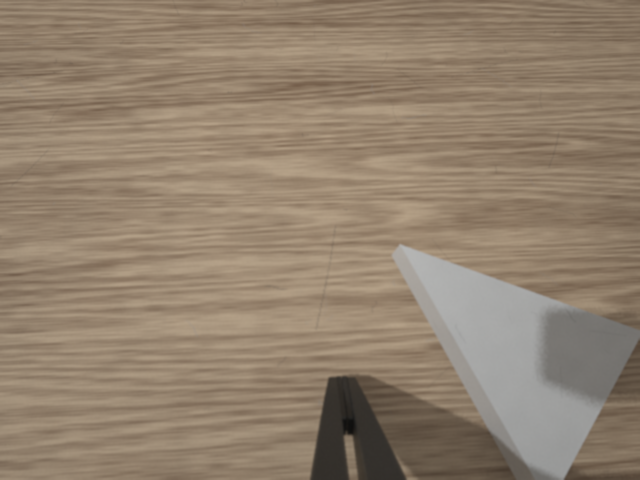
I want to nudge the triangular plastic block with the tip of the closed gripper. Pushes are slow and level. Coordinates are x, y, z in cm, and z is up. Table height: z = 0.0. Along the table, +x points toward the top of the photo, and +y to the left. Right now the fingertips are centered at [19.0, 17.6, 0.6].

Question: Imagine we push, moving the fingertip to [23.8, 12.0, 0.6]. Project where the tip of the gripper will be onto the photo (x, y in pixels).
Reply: [459, 267]

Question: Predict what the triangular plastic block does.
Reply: It slides, and turns clockwise by about 35° (seen from above).
